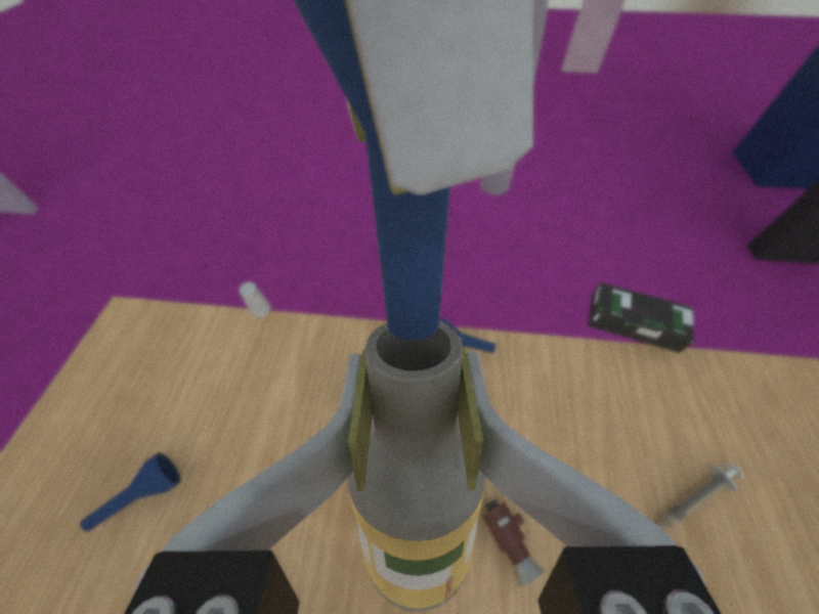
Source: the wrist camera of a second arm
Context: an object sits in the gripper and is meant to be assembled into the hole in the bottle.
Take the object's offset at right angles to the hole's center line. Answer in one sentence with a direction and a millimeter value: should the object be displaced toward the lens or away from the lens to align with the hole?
It should be displaced 2 mm toward the lens.

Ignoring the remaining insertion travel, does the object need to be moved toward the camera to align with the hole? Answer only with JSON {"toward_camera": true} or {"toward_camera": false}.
{"toward_camera": true}

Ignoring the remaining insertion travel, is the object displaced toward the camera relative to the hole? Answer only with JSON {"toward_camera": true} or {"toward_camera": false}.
{"toward_camera": false}
